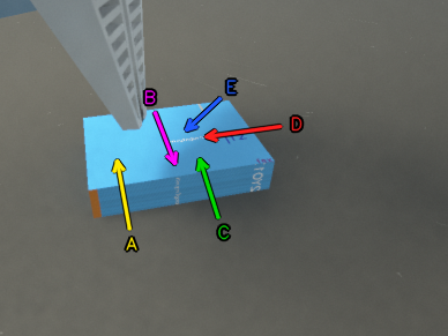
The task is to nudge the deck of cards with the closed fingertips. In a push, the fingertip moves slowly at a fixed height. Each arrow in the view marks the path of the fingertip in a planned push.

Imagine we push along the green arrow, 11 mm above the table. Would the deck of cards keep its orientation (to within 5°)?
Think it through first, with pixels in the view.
The push goes from (218, 217) to (199, 159).
In the view, it goes mostly up.
The center of mass is at (170, 151).
The push's line passes right of the center of mass.
Pushing up, right of the center of mass, turns it counterclockwise.
Answer: No.
